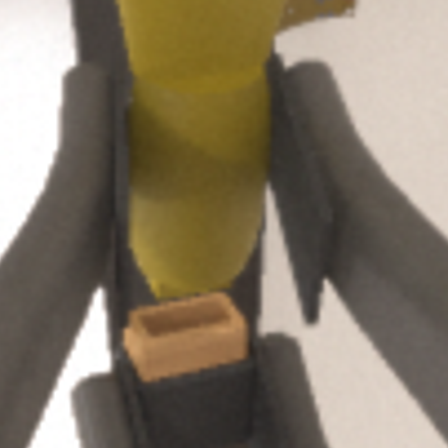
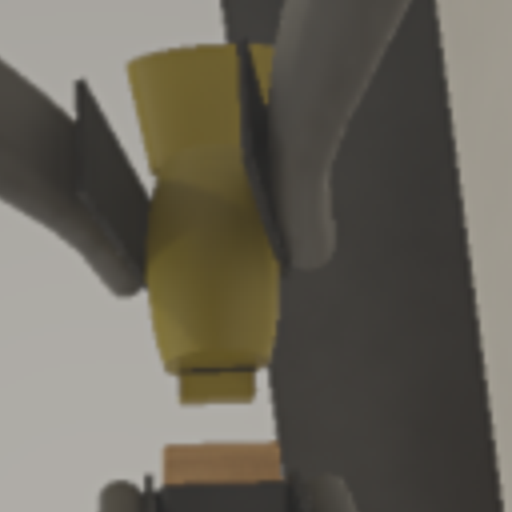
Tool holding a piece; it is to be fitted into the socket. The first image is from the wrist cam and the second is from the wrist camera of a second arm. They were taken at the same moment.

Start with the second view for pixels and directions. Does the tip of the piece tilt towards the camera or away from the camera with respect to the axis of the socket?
Away
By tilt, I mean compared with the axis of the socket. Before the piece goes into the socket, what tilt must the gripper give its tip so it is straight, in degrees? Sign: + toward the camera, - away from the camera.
+7°
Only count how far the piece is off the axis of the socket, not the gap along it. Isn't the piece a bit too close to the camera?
Yes
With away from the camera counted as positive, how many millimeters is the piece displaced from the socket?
-2.4 mm
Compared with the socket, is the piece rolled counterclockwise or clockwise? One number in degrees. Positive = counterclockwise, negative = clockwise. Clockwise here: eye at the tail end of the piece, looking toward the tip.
-2
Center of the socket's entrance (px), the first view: (184, 317)
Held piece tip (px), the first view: (189, 285)
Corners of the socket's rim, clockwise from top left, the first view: (137, 315), (217, 298), (232, 319), (150, 337)
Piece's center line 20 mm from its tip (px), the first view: (195, 179)
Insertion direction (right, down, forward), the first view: [0.05, 0.88, 0.46]
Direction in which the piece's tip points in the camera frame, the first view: [0.02, 0.82, 0.57]
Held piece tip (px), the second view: (217, 400)
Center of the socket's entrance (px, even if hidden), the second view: (218, 453)
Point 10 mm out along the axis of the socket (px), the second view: (215, 394)
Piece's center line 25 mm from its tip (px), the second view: (211, 249)
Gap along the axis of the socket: 7.9 mm
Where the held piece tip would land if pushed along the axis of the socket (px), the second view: (219, 447)
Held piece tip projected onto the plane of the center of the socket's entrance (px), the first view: (189, 326)
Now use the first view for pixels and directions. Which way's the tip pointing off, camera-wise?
Away from the camera.
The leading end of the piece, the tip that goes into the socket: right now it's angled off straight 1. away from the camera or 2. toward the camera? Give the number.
1
